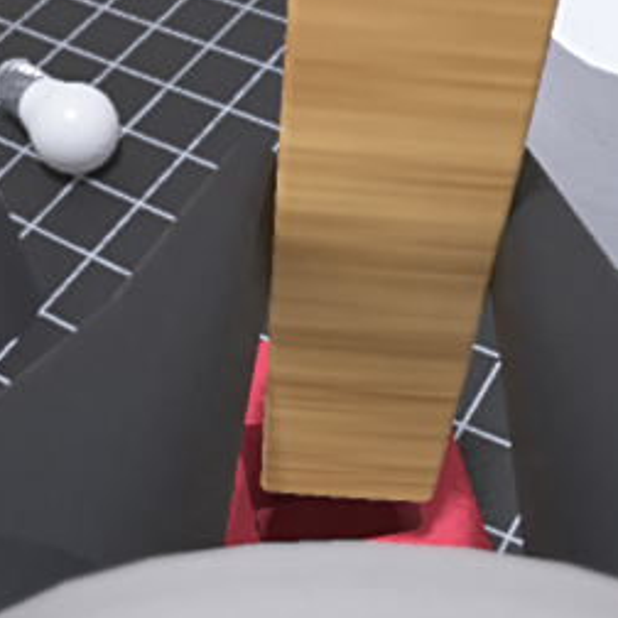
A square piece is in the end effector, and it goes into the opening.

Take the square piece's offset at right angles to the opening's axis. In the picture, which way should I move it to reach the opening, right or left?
left
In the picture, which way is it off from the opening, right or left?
right
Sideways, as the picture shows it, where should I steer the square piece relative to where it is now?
Further left
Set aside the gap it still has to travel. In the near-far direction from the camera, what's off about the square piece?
It's too near the camera.
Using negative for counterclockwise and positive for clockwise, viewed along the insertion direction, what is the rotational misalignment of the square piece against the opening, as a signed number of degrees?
+14°
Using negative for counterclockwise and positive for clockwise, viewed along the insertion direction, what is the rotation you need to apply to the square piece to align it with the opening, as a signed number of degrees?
-14°
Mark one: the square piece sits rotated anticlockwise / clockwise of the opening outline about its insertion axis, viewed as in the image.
clockwise
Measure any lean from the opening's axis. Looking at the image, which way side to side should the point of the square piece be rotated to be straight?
Right
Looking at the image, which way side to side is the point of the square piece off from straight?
Left
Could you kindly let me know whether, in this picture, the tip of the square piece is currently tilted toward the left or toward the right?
The tip is tilted toward the left.
